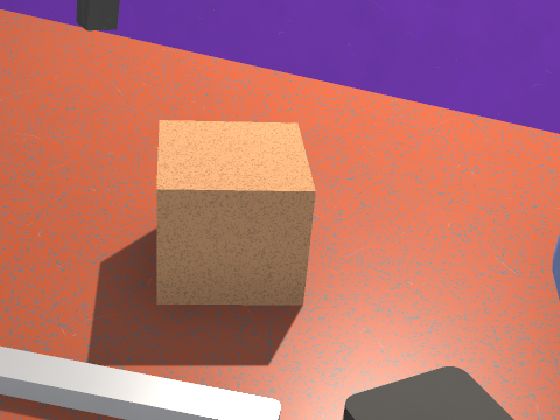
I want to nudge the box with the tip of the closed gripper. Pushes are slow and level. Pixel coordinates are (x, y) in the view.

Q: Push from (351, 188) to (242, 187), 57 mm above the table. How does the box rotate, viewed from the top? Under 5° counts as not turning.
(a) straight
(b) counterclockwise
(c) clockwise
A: a
